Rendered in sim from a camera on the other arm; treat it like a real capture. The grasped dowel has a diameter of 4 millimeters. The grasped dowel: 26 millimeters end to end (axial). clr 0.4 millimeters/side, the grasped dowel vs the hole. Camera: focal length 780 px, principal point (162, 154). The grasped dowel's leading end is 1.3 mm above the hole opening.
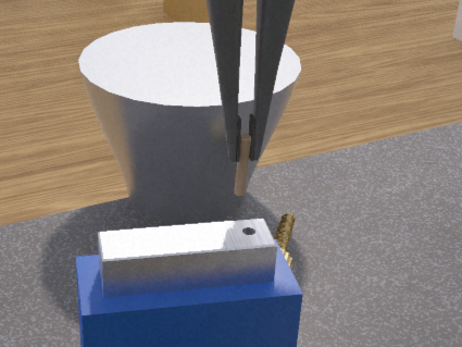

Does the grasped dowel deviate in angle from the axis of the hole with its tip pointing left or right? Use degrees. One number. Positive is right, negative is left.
-2

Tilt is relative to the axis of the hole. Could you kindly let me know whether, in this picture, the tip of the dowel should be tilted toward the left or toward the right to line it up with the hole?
The tip should be tilted toward the right.

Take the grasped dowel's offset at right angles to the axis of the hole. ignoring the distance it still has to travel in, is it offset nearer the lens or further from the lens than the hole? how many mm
further from the lens, 23.0 mm

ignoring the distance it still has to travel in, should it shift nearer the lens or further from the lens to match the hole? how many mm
nearer the lens, 23.0 mm

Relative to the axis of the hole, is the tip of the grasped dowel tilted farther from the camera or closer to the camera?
farther

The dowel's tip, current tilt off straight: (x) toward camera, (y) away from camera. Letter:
y

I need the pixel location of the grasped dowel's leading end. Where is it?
(239, 193)

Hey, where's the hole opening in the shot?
(248, 231)

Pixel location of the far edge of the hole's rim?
(249, 227)

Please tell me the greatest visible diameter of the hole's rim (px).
14 px

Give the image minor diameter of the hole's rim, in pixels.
8 px

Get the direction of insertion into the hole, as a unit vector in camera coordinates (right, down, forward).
[-0.01, 0.88, 0.48]

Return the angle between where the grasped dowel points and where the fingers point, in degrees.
13 deg

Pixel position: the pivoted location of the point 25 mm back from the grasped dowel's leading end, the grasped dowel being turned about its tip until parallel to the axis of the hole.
(243, 134)

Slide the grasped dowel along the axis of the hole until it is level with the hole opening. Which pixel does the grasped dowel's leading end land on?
(239, 196)

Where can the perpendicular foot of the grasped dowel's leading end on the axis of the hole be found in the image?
(249, 228)

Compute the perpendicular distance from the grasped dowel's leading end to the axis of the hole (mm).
23.4 mm
